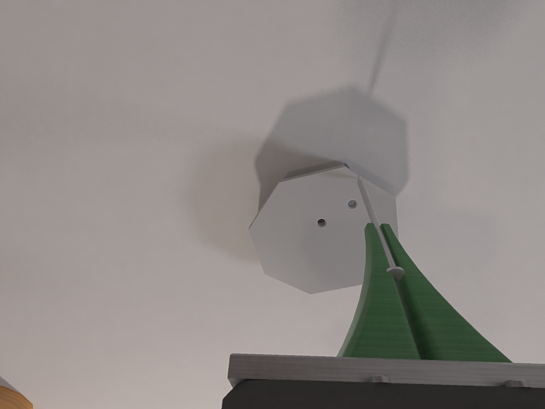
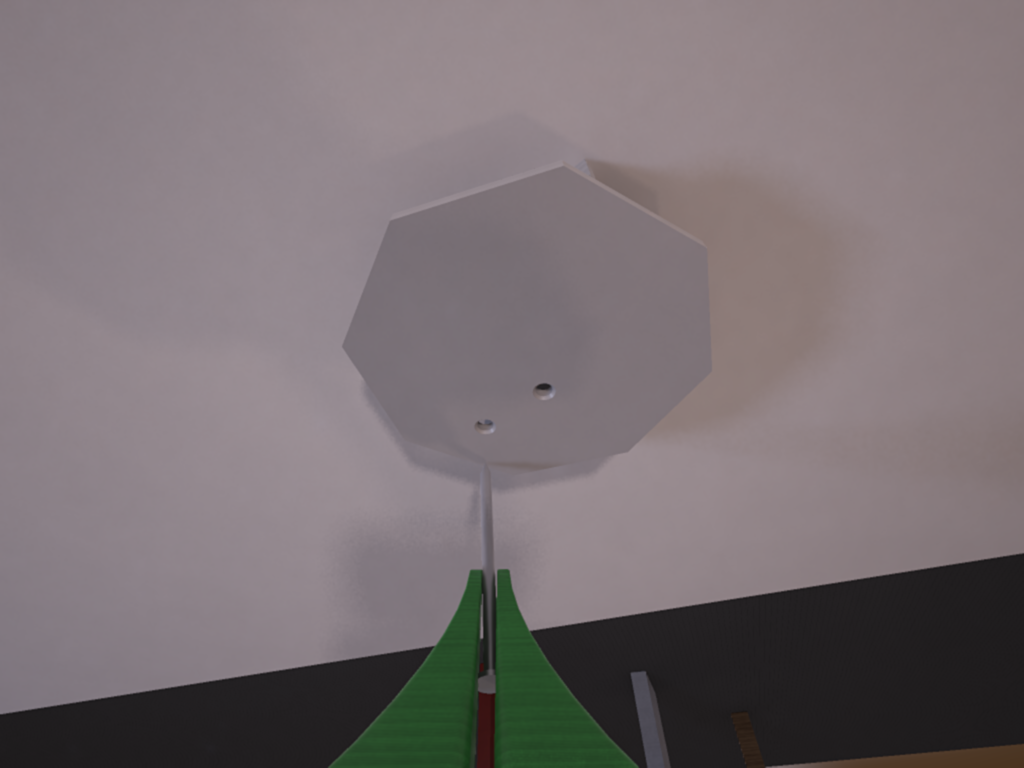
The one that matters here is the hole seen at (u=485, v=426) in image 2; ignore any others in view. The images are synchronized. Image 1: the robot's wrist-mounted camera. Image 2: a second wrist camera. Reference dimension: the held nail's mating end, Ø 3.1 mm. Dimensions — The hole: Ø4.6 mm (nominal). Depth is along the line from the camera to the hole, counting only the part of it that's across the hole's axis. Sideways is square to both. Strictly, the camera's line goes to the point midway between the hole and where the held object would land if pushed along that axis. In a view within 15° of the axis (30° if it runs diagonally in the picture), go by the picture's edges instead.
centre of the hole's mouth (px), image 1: [352, 204]
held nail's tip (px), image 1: [358, 178]
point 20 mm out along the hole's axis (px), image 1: [362, 223]
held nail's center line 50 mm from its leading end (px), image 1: [384, 247]
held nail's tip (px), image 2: [485, 463]
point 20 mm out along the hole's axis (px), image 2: [483, 485]
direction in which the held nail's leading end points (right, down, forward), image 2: [-0.06, -0.54, 0.84]
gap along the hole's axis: 0 mm
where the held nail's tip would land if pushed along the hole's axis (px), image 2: [485, 463]
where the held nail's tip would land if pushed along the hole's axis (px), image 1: [358, 178]
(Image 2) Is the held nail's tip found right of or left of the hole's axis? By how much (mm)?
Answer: 0 mm
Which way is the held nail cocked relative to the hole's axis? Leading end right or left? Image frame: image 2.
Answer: left
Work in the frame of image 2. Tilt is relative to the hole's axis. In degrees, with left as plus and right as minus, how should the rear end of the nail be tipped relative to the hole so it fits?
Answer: +2.2°
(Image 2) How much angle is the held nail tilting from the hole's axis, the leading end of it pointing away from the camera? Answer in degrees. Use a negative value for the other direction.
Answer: 9.3
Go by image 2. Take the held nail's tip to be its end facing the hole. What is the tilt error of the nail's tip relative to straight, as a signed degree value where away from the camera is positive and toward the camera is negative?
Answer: +9.3°
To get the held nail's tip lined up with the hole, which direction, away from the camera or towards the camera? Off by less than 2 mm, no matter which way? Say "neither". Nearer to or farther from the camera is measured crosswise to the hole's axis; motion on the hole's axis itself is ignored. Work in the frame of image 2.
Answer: towards
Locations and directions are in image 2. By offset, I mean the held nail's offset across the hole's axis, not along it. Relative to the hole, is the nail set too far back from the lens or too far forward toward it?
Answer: Too far back from the lens, 16 mm.
